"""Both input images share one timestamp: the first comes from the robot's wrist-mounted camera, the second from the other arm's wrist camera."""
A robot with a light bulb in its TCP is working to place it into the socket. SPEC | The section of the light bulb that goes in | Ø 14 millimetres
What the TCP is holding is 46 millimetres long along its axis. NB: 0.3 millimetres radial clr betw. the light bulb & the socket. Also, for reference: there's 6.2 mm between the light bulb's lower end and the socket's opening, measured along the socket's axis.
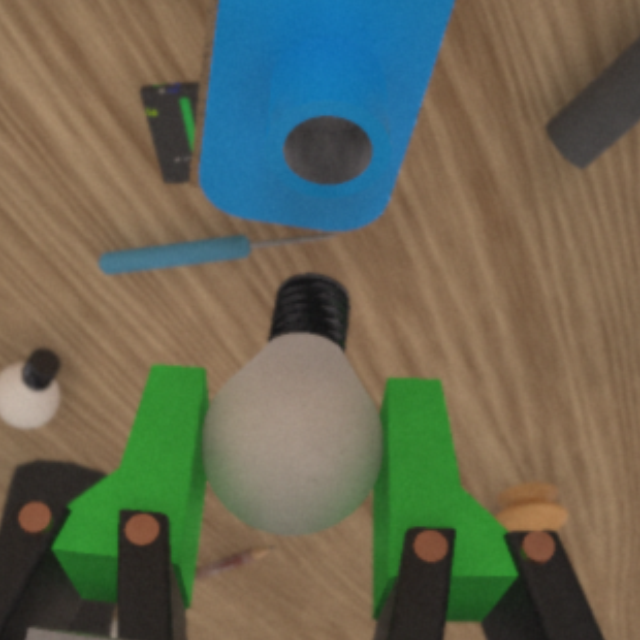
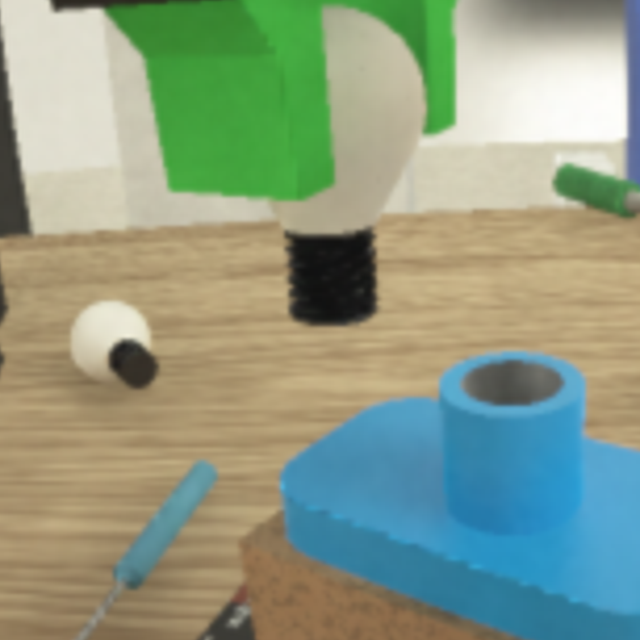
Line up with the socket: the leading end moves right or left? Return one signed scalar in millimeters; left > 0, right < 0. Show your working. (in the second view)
Leading end at (334, 313), socket at (512, 382)
Gap along the axis ≈ 6.2 mm
Pushed straight in, it lands at (337, 350)
Its miss has a component of 172.6 px left
Scale that way ≈ 6.82 px/mm
Offset = 172.6 / 6.82 = 25.3 mm
=> -25.3
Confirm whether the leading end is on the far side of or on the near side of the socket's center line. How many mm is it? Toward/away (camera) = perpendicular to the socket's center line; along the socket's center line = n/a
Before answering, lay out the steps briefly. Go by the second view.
The second view: leading end at (334, 313), socket at (512, 382)
The first view: leading end at (313, 295), socket at (327, 151)
Let g be the gap along the axis, d the offset away from the second view's camera, and s the offset to the right in the second view
s ≈ -25.3 mm
In the second view it looks 10.8 mm out along the axis: 0.9 g + 0.44 d + 0.04 s = 10.8
In the first view it looks -2.1 mm across the axis (right is positive): -0.9 d - 0.43 s = -2.1
Solving: g = 6.1 mm, d = 14.4 mm
=> 14.4 mm to the far side
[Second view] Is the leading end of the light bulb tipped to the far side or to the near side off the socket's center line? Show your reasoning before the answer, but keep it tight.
If it were straight, the light bulb would be seen about 68° from end-on
It's seen about 72° from end-on
Its rear end leans 72 - 68 = 4° to the far side, so its leading end points to the near side
=> Near side
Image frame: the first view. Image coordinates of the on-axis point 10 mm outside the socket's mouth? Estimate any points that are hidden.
(327, 193)
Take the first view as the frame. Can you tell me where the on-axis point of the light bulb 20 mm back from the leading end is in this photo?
(300, 386)
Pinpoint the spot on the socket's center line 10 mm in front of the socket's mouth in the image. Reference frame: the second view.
(510, 316)
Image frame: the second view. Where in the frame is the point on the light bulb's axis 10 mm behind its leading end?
(330, 249)
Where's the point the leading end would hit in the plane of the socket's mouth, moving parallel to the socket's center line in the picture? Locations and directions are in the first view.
(314, 270)
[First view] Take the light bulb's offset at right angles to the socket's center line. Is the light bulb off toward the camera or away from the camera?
away from the camera
